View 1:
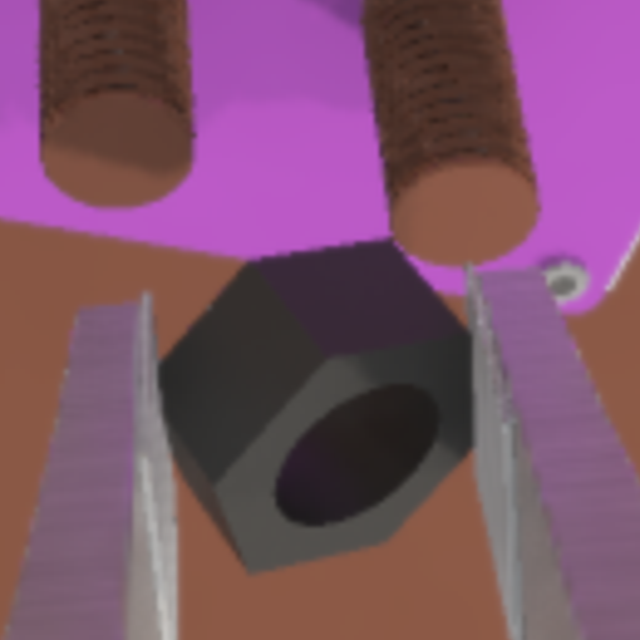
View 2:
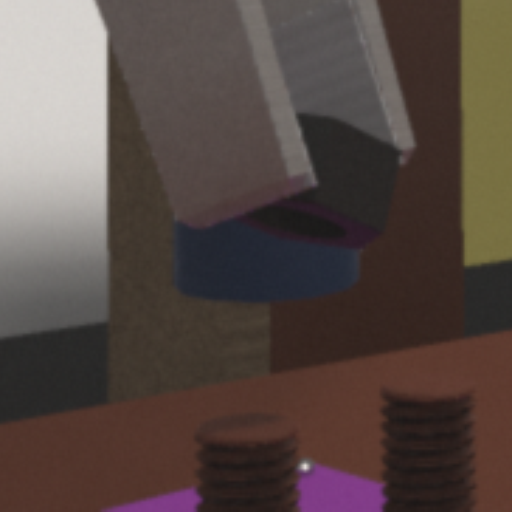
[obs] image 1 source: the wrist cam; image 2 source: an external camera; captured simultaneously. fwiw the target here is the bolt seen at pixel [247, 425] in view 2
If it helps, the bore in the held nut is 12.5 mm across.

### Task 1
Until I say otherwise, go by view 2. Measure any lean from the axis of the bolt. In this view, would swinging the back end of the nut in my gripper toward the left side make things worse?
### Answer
No

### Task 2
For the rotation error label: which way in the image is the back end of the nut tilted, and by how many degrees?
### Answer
Right, 14°

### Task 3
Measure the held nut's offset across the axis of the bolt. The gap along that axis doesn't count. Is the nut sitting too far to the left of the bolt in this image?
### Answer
No

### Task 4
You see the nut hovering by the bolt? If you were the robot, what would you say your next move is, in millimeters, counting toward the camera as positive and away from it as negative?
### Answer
+9.1 mm

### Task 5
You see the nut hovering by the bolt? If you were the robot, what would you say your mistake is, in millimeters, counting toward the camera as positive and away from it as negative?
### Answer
-9.1 mm

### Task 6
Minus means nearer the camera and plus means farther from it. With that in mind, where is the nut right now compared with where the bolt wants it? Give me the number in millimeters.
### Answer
+9.1 mm

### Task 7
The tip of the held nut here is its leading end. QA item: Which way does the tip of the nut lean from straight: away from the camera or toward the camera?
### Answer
The tip leans 21° toward the camera.

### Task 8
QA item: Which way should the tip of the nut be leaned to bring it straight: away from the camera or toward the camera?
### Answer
The tip should be leaned 21° away from the camera.
